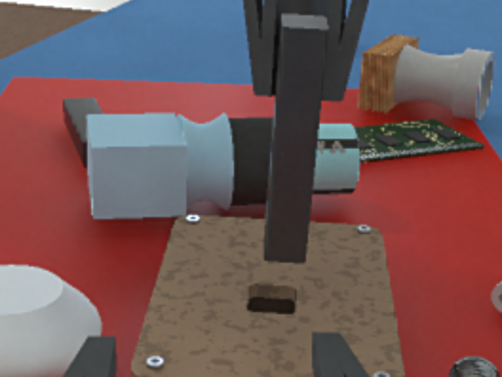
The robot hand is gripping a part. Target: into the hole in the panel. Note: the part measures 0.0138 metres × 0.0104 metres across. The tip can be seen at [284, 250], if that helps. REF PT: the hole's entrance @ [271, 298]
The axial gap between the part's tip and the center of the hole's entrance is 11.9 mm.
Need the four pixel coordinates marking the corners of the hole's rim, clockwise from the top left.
[249, 283], [296, 286], [295, 314], [245, 311]
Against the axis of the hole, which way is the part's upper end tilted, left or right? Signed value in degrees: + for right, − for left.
+1.3
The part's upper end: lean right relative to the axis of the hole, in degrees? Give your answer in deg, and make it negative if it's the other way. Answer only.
+1.3
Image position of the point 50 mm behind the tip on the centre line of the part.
[301, 52]
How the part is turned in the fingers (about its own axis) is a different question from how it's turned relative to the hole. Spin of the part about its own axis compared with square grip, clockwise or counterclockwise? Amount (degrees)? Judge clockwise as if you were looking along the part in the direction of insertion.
Counterclockwise, 14.7°
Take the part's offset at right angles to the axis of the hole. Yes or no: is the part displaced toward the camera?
No
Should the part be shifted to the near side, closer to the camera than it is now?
Yes
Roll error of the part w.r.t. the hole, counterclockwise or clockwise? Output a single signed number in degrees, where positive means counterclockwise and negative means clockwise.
+2.5
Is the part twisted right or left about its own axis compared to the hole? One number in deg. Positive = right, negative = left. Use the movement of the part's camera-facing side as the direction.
+2.5
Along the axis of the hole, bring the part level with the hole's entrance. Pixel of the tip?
[281, 293]
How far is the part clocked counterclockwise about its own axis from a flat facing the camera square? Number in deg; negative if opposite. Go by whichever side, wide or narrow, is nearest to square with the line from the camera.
+3.3
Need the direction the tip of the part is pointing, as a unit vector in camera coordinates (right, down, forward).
[-0.05, 0.90, 0.44]
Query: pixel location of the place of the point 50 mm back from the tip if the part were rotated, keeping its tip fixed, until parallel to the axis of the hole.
[297, 52]
